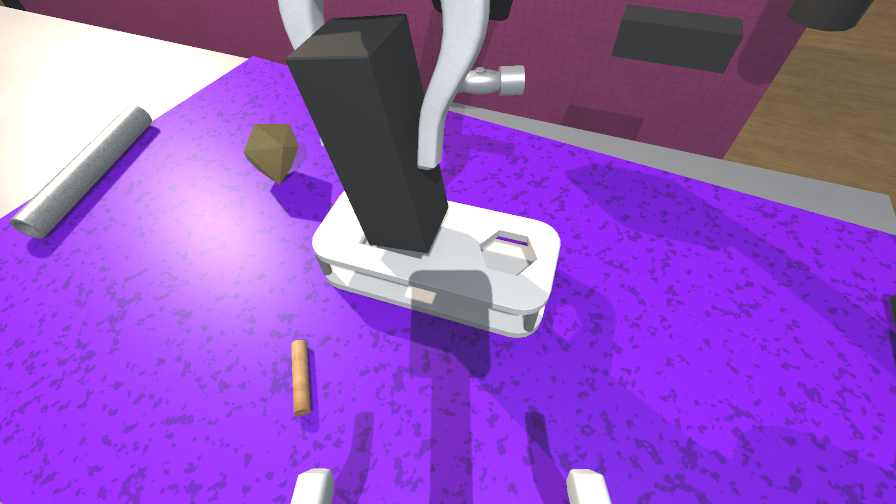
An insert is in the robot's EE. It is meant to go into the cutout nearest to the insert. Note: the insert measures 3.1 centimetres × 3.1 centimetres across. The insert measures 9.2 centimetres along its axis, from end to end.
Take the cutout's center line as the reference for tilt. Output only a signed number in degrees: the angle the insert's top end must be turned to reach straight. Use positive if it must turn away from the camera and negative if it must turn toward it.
-4
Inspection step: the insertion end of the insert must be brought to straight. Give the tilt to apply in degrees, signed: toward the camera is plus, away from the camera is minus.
-4°
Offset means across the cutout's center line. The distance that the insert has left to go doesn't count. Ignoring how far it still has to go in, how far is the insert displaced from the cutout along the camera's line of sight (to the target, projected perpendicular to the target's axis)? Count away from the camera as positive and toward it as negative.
-7.0 mm
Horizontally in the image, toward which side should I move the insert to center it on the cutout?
The left.
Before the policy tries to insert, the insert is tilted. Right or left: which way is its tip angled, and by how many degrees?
Right, 8 degrees
